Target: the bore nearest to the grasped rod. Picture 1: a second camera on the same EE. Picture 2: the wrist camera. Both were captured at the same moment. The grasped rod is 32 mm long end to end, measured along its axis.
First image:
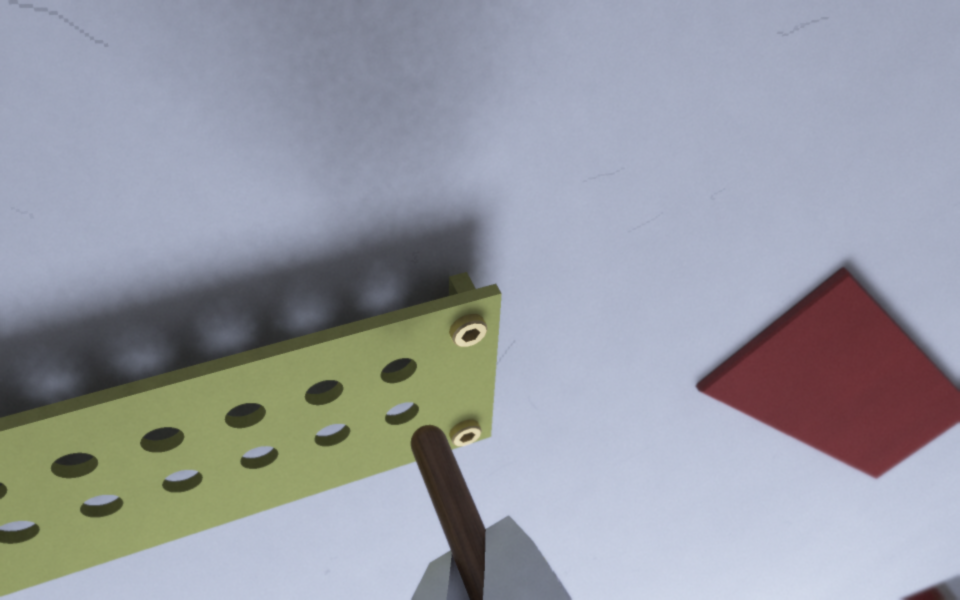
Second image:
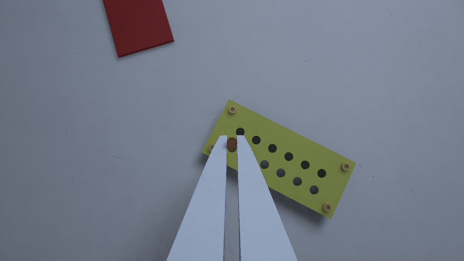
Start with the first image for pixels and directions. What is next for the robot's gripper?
It's lined up and straight, so guide it straight in.
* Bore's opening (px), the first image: [398, 370]
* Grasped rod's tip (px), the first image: [422, 428]
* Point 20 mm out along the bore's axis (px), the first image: [443, 479]
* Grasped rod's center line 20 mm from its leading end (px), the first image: [473, 551]
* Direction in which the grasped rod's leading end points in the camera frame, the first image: [-0.37, -0.70, 0.61]
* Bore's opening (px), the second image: [232, 147]
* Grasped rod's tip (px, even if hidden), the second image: [231, 146]
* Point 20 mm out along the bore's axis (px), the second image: [232, 145]
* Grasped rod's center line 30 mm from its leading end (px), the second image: [232, 142]
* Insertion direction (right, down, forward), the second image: [0.00, 0.13, 0.99]
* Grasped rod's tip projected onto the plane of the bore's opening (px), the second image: [231, 147]
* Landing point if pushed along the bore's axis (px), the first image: [399, 370]

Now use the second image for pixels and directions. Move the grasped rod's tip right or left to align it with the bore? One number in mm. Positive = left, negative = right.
0.0

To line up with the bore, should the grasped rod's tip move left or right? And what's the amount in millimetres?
0.0 mm
